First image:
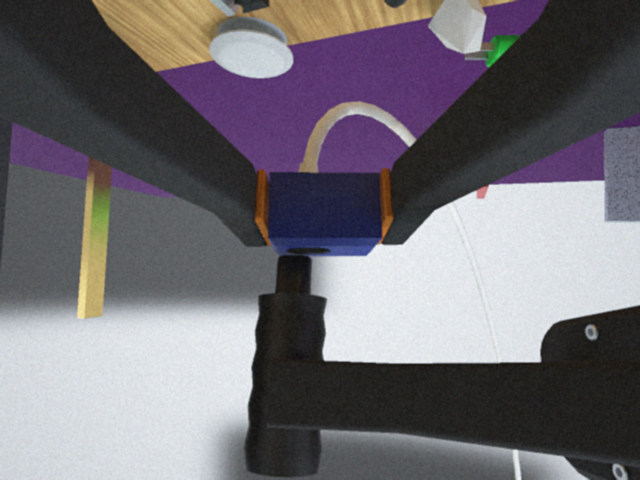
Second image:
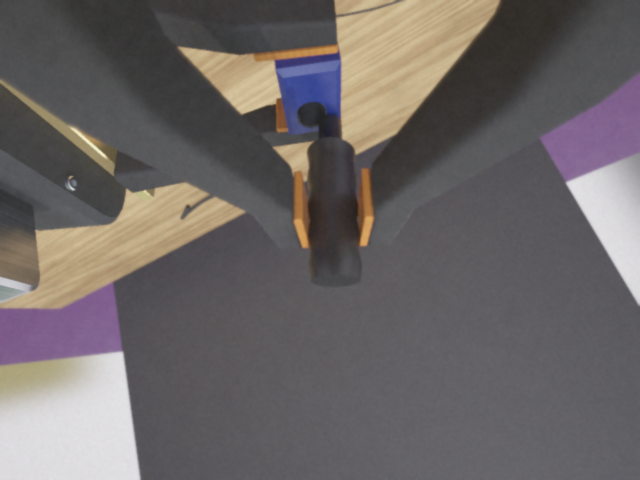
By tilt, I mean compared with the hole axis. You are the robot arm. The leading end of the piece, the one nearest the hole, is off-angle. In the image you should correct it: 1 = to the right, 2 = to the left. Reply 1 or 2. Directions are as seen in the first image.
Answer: 2
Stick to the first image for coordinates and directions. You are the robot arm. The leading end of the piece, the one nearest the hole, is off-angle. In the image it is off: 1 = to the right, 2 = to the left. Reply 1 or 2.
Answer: 1
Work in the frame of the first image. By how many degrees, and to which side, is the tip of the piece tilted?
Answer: 3° to the right
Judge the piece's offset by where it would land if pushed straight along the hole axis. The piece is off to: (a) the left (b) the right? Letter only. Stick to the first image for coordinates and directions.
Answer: a
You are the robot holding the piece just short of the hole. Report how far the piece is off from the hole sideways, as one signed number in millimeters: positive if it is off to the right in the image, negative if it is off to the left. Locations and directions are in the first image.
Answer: -3.7 mm
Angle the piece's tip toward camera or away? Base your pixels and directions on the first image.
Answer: toward
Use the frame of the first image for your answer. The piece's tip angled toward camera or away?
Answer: away
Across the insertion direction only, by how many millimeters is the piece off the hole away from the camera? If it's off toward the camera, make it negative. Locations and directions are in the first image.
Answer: +5.7 mm
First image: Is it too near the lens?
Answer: No
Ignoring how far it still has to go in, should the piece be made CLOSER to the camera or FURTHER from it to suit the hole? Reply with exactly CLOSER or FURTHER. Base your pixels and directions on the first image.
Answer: CLOSER
